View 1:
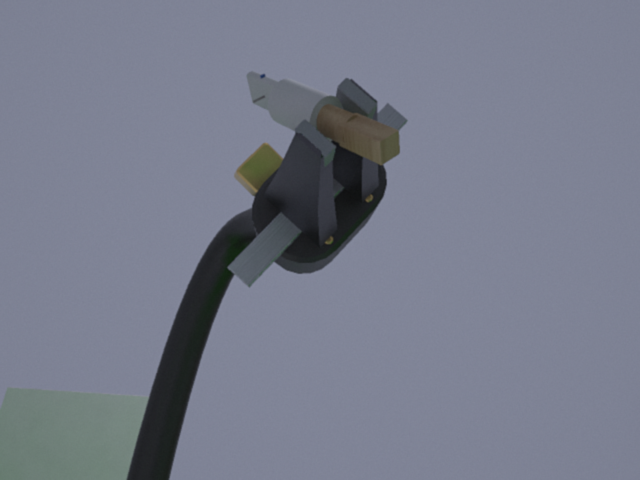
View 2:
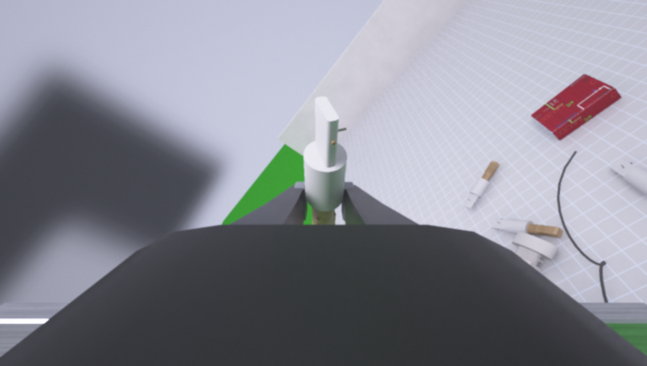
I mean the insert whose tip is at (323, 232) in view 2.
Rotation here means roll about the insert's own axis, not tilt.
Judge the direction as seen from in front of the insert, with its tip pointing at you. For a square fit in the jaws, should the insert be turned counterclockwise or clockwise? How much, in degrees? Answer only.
19 degrees counterclockwise

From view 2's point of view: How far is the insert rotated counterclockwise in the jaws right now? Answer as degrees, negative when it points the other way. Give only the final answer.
+19

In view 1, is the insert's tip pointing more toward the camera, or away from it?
toward

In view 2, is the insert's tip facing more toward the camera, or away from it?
away

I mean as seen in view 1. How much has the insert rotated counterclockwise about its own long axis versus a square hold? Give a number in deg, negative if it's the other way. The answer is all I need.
-19

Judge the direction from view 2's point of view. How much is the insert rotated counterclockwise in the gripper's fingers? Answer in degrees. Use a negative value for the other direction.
+19
